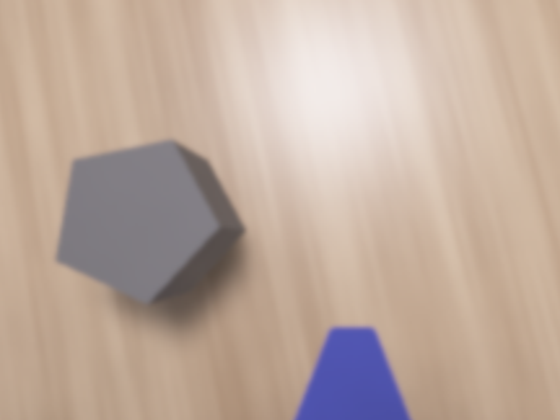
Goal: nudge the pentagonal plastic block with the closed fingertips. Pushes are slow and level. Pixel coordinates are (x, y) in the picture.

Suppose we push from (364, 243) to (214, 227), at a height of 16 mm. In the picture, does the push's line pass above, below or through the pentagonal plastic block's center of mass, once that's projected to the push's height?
Through it

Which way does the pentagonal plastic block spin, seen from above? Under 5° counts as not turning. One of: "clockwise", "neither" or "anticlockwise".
neither
